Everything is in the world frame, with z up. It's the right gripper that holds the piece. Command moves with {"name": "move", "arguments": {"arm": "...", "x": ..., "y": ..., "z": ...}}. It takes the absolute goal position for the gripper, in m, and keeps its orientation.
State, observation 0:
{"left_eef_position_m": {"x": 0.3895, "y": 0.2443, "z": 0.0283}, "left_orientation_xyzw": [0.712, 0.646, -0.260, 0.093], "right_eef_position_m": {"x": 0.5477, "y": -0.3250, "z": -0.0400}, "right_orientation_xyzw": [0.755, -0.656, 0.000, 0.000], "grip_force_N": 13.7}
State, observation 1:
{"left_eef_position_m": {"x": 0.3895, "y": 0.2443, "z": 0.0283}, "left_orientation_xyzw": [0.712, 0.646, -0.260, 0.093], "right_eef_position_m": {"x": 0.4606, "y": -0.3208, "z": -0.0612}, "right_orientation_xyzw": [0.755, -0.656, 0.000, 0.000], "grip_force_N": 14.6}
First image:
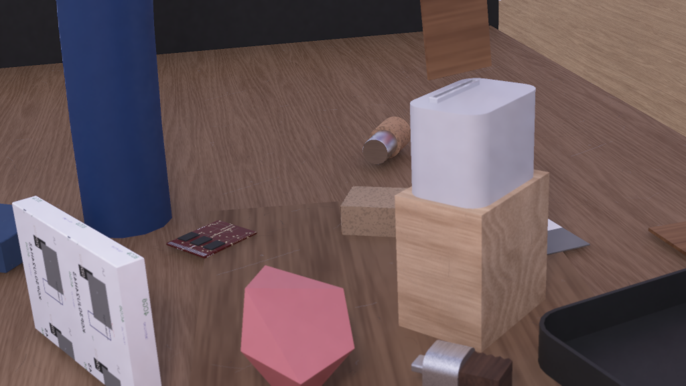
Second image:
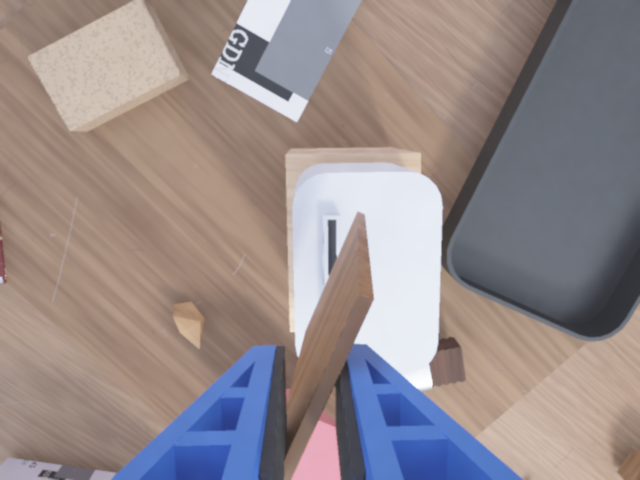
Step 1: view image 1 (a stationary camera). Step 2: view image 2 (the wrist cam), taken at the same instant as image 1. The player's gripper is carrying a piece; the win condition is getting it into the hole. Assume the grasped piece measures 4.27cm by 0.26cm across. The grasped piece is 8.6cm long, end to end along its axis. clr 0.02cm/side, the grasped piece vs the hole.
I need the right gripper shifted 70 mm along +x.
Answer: {"name": "move", "arguments": {"arm": "right", "x": 0.5306, "y": -0.3208, "z": -0.0612}}

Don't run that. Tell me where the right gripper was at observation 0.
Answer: {"x": 0.5477, "y": -0.3250, "z": -0.0400}
